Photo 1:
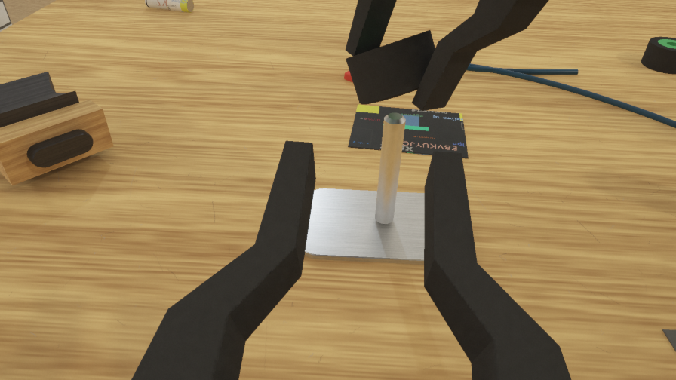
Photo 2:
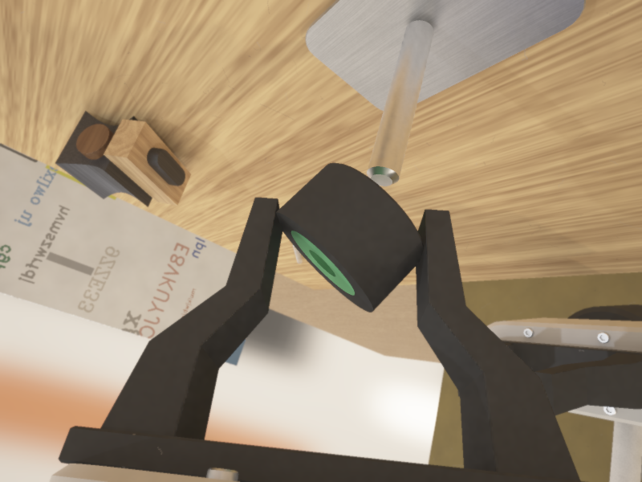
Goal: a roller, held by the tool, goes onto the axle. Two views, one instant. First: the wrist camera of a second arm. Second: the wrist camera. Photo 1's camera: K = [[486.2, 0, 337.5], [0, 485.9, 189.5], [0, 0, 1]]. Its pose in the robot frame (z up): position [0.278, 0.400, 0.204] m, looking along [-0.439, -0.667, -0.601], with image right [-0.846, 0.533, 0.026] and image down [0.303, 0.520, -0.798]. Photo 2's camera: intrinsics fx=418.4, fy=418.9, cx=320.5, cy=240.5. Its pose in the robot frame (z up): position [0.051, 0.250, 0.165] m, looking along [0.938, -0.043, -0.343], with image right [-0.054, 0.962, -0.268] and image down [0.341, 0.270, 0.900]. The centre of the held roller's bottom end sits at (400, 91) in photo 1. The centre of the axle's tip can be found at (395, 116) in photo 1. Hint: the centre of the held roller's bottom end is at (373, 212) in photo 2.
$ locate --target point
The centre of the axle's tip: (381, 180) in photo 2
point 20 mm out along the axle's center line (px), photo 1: (399, 72)
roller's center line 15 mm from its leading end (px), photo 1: (390, 55)
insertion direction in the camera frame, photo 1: [-0.03, 0.80, 0.60]
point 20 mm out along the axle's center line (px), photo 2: (365, 244)
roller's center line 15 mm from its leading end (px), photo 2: (334, 251)
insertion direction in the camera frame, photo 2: [0.27, -0.90, 0.34]
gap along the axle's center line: 0.0112 m
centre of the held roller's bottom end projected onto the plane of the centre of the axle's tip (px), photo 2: (382, 177)
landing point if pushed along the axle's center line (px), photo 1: (398, 115)
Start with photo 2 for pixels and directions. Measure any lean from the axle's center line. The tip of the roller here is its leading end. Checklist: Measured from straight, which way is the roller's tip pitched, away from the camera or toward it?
The tip is pitched 4° toward the camera.
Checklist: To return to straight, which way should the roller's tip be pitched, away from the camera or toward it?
The tip should be pitched 4° away from the camera.
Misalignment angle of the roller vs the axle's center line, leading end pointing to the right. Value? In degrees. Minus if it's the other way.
29
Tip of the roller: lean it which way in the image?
Left
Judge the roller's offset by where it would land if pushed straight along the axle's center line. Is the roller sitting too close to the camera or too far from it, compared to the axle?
Too close
